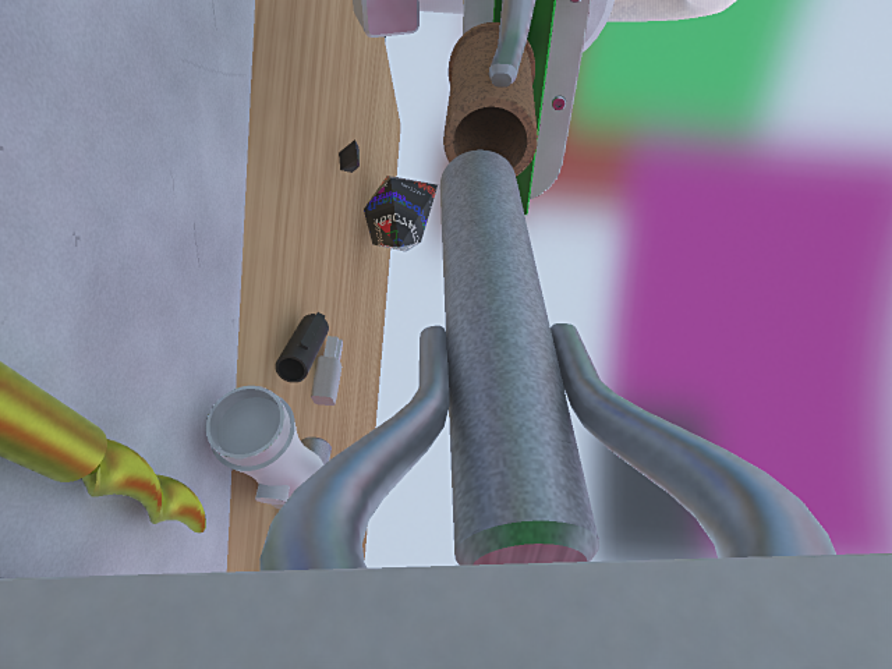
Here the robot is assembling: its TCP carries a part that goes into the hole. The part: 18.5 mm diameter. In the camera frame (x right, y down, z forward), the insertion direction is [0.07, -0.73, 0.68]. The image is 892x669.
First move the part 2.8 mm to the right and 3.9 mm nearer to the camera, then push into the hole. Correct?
Not yet. Swing the part's rear end 5° to the left, pivoting on its tip. Then make that move, and guide it straight in.
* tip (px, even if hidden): (477, 181)
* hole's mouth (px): (490, 143)
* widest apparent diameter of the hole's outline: 74 px
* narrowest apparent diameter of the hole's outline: 69 px
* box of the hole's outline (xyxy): [453, 106, 527, 176]
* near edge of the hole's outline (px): (491, 106)
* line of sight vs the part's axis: 31°

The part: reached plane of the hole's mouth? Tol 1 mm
no
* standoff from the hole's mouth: 11.7 mm
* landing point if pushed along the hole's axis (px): (478, 157)
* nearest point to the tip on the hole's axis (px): (489, 167)
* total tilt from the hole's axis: 6°
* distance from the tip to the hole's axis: 4.8 mm
